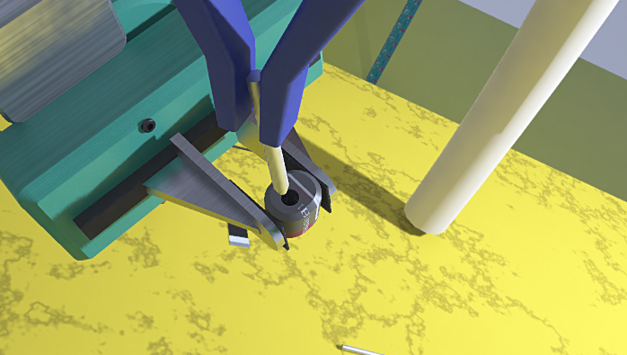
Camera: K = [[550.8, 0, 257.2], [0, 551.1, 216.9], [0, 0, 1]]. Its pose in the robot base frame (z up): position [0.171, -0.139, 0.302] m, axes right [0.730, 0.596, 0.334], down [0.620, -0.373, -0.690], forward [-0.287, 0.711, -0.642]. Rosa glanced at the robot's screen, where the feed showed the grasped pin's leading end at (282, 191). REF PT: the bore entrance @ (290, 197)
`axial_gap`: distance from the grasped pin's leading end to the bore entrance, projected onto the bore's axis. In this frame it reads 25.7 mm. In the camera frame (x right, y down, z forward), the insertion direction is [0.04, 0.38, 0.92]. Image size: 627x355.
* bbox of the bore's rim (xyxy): [280, 189, 299, 205]
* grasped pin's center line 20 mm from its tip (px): (269, 135)
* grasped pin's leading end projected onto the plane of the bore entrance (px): (282, 227)
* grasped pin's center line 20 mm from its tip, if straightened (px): (282, 153)

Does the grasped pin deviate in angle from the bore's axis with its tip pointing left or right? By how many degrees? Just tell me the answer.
8.8° right

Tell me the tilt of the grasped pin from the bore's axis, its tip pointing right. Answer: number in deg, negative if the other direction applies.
8.8

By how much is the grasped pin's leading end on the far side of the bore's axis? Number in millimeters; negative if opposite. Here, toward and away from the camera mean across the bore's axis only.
-9.9

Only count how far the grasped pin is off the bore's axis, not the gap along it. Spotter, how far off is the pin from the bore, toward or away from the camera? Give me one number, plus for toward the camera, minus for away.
+9.9 mm

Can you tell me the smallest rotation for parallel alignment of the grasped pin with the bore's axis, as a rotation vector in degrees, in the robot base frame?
[5, 14, 9]

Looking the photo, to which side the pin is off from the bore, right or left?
Left

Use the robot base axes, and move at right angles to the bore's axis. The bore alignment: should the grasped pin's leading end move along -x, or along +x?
-x

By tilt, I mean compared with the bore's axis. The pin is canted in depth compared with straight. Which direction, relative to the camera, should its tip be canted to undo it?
Away from the camera

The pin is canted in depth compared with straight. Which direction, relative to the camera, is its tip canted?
Toward the camera

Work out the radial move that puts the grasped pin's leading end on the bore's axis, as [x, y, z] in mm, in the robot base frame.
[-4.9, 7.4, 4.8]
